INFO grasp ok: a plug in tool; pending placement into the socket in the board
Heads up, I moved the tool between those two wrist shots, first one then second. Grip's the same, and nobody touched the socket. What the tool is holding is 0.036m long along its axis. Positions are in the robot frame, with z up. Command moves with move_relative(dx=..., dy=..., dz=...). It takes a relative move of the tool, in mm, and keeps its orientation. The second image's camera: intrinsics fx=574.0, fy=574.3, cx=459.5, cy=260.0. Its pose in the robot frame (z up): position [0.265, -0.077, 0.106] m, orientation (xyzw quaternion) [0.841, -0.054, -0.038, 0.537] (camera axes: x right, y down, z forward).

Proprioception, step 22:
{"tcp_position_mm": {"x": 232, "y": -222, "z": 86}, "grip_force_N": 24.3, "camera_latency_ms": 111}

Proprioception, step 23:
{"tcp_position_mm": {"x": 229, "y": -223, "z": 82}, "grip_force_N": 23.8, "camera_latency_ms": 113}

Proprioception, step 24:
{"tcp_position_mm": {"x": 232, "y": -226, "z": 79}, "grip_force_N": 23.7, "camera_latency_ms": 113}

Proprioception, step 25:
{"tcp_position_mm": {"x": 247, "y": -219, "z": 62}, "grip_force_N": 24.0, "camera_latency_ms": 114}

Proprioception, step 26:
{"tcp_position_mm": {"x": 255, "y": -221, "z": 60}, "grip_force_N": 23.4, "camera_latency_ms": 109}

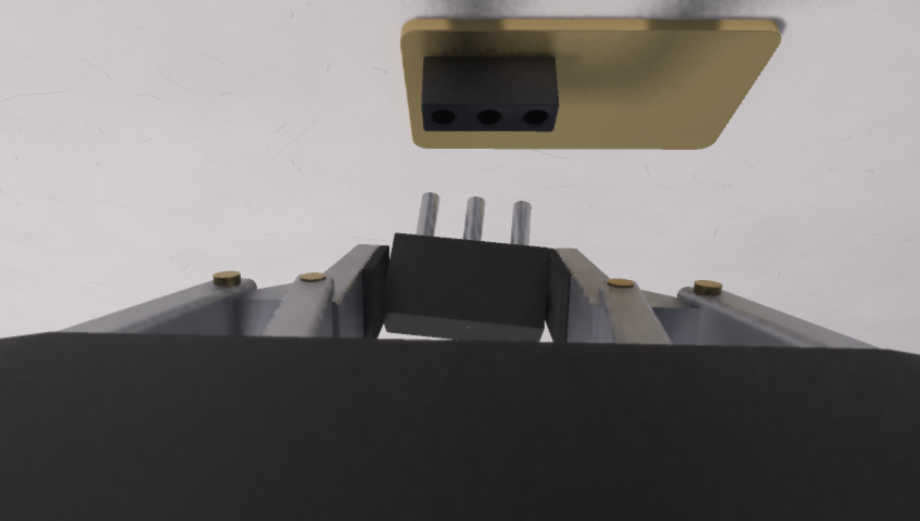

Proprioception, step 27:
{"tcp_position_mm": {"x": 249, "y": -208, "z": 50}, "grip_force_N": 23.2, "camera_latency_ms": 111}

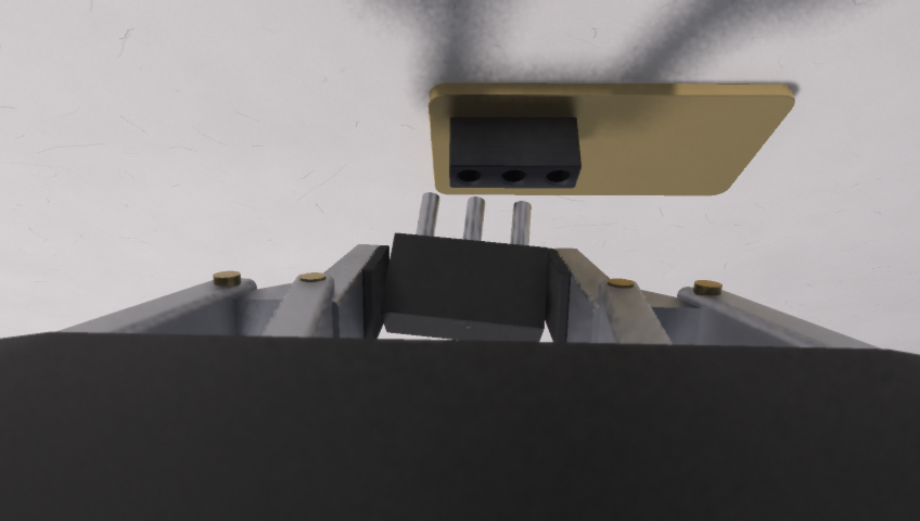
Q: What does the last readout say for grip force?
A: 23.2 N

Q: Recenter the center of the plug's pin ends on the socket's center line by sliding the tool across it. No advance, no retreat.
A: move_relative(dx=10, dy=-3, dz=0)

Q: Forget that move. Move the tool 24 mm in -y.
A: move_relative(dx=0, dy=-24, dz=0)
